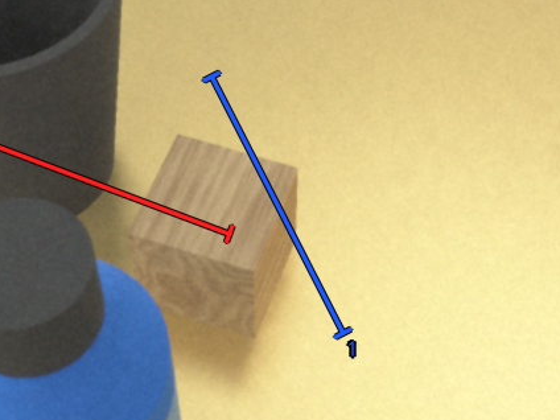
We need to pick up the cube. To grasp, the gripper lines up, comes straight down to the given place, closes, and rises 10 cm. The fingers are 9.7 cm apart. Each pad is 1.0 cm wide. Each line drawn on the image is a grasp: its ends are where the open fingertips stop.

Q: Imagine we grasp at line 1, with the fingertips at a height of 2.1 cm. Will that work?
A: No
